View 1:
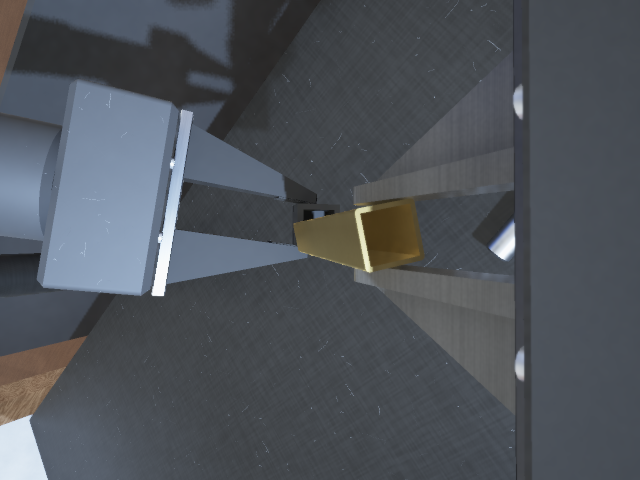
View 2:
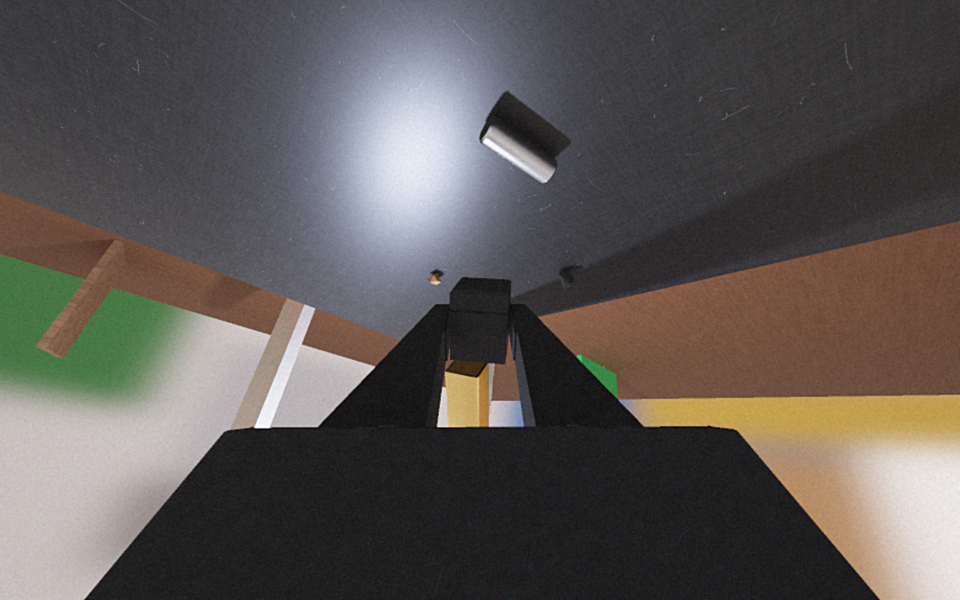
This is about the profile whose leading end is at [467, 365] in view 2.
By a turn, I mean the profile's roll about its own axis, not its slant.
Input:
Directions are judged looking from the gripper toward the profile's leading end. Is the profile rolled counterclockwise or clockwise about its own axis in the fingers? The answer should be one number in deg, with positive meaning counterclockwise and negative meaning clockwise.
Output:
11
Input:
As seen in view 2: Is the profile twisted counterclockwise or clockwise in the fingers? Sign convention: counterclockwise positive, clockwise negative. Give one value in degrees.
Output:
-11
